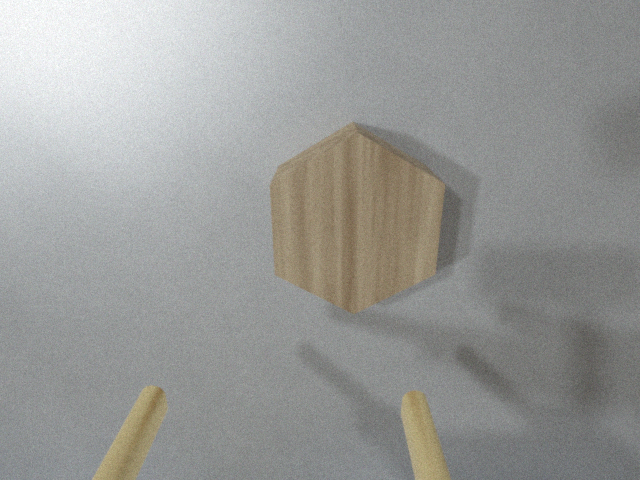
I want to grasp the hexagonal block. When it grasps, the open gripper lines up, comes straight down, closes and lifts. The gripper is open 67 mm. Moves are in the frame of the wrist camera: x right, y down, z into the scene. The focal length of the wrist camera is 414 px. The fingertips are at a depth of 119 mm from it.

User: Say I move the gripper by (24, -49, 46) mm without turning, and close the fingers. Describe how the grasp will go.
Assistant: It's held firmly, and lifts cleanly.

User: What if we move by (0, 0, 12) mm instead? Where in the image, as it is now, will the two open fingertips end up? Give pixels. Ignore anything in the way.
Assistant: (182, 384) and (393, 388)

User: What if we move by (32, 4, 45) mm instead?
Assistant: (290, 365) and (459, 368)

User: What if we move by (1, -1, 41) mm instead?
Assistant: (209, 354) and (382, 357)

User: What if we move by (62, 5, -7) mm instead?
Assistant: (386, 428) and (635, 433)

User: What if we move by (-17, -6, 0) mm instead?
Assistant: (107, 378) and (341, 382)
